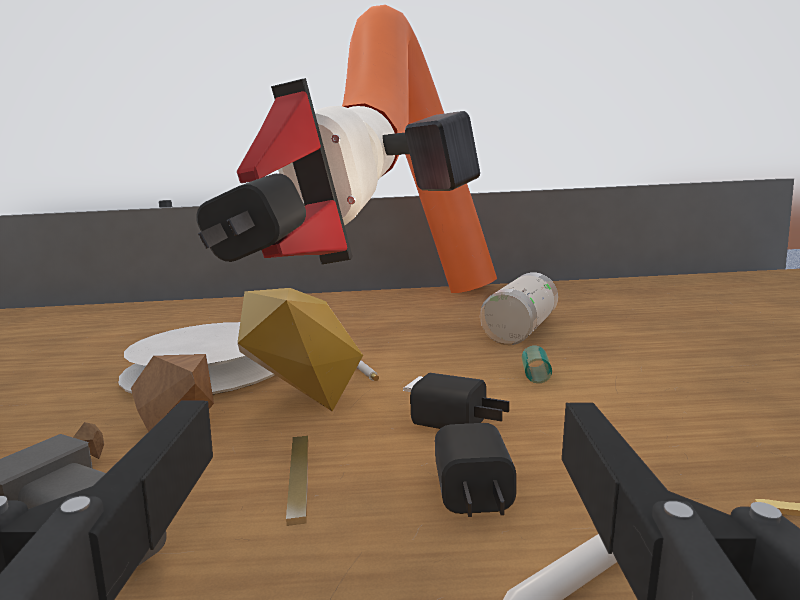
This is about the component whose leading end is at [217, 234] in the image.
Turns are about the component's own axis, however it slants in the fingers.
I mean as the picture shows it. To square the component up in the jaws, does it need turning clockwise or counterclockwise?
Clockwise

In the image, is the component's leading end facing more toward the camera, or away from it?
Toward
